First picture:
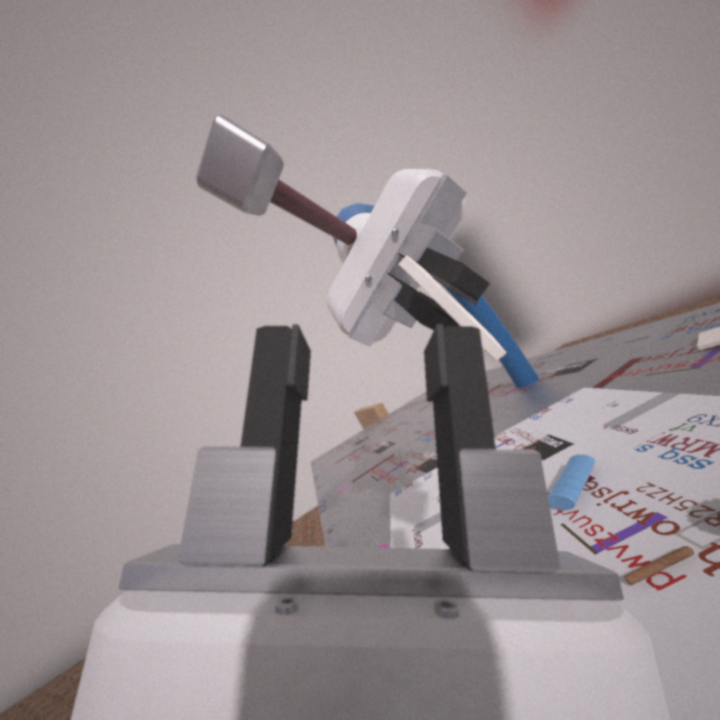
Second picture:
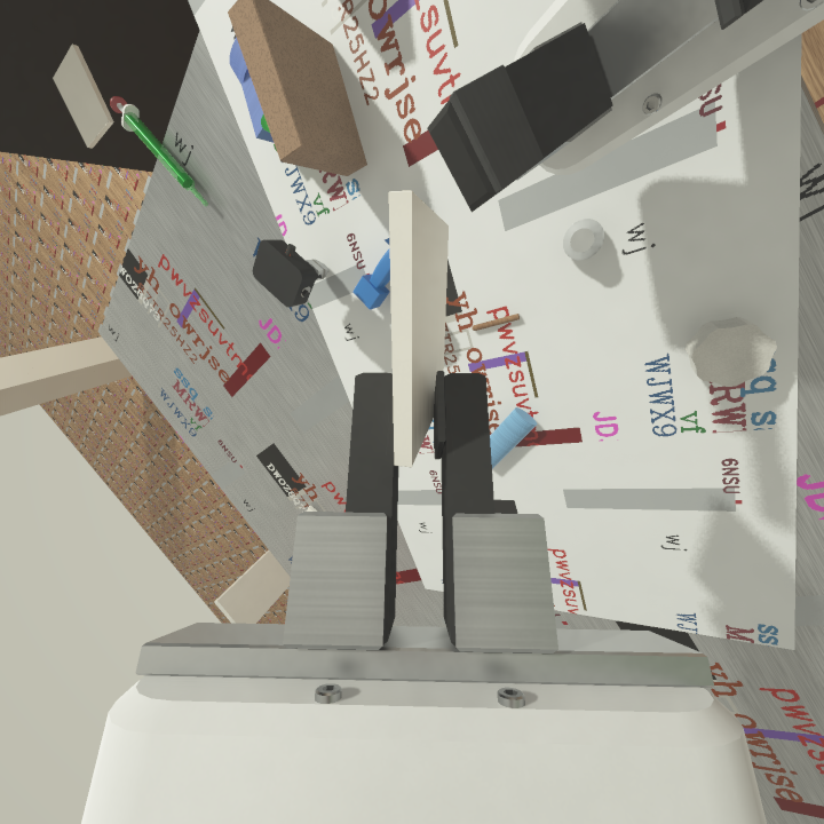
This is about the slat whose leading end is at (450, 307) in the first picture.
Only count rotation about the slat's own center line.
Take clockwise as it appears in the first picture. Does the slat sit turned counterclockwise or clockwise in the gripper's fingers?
Clockwise
